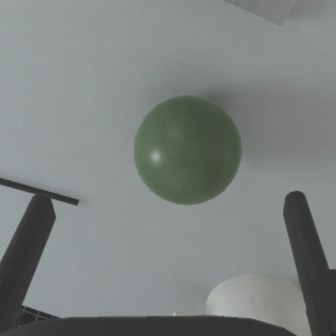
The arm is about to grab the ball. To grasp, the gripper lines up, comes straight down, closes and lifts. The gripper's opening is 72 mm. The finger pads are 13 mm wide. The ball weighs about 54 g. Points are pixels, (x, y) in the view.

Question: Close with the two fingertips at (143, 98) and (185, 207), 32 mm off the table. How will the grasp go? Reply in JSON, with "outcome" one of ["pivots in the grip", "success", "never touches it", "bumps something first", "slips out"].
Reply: {"outcome": "success"}
